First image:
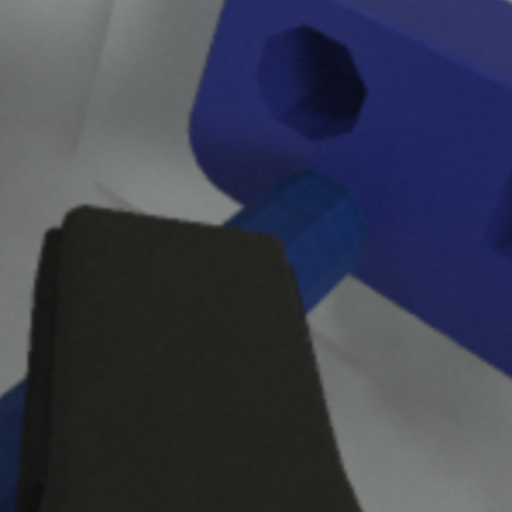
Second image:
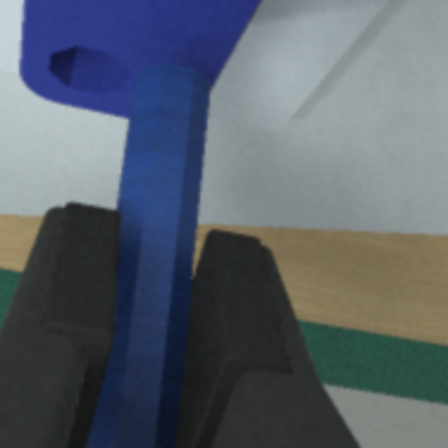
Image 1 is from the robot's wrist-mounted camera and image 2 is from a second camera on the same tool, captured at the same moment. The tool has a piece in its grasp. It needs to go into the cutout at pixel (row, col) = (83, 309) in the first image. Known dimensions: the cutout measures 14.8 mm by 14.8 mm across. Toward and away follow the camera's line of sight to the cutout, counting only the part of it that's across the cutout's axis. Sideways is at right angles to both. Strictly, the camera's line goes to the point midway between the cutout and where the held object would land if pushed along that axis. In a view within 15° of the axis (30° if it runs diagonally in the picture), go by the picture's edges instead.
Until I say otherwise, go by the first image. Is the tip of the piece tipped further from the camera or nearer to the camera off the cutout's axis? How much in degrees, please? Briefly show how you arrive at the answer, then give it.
If it were straight, the piece would be seen about 38° from end-on
It's seen about 40° from end-on
Its rear end leans 40 - 38 = 2° further from the camera, so its tip points nearer to the camera
Answer: nearer, 2°
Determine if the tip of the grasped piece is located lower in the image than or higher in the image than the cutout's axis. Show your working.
Tip at (319, 219), cutout at (309, 83)
Gap along the axis ≈ 4.2 mm
Pushed straight in, it lands at (334, 206)
Its miss has a component of 111.3 px toward the bottom of the picture
Scale that way ≈ 8.02 px/mm
Offset = 111.3 / 8.02 = 13.9 mm
Answer: lower
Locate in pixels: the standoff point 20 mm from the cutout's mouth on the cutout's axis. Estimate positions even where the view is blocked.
(228, 139)
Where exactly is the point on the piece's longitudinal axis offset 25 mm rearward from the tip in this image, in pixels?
(211, 315)
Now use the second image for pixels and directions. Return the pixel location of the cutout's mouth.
(89, 71)
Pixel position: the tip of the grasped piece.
(171, 84)
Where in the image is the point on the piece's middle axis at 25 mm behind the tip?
(155, 218)
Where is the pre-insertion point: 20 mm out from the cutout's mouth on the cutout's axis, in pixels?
(70, 168)
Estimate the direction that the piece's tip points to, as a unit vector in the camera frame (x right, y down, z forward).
[0.12, -0.93, 0.35]
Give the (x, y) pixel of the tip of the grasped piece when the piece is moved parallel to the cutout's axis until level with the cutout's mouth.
(174, 64)
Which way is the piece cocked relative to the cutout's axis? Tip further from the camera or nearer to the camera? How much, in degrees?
nearer, 1°
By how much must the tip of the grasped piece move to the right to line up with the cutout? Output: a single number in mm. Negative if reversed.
-15.0
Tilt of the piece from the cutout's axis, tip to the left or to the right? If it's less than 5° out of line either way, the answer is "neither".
neither
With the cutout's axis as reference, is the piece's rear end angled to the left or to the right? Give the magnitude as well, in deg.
right, 1°
